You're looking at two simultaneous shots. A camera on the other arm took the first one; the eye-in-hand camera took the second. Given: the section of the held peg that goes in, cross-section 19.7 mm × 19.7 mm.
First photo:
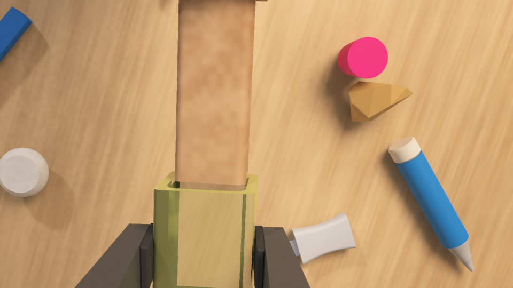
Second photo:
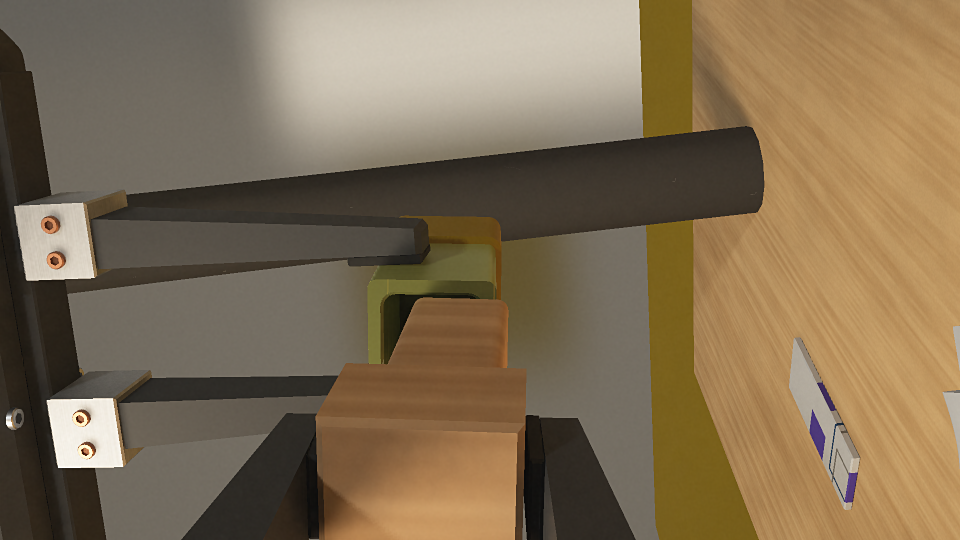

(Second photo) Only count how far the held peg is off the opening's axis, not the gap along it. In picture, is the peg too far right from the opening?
Yes
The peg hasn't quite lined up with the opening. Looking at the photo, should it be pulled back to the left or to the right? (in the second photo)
It should be pulled back to the left.
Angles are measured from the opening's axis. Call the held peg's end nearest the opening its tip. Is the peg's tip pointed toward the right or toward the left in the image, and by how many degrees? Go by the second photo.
Toward the right, 2°
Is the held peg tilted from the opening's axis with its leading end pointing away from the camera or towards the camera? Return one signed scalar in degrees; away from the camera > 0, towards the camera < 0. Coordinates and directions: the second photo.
-1
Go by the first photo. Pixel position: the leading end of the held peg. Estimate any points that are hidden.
[213, 175]
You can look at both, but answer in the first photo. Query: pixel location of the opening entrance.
[209, 181]
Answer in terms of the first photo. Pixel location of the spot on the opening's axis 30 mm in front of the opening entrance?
[213, 75]
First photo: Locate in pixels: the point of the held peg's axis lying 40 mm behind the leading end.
[217, 37]
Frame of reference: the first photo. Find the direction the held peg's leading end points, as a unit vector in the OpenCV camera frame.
[-0.05, 0.98, 0.18]
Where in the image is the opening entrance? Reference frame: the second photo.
[431, 342]
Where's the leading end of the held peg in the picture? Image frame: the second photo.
[460, 344]
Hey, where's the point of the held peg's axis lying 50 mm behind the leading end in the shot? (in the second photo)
[437, 442]
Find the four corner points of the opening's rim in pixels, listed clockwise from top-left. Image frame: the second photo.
[383, 294], [480, 296], [479, 388], [383, 387]
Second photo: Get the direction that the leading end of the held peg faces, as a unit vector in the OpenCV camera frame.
[0.06, -0.23, 0.97]
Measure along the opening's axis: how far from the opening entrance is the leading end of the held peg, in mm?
0.6 mm
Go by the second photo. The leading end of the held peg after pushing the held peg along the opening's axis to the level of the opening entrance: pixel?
[460, 343]
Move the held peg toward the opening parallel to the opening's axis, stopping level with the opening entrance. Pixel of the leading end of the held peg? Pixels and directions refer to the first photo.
[212, 177]
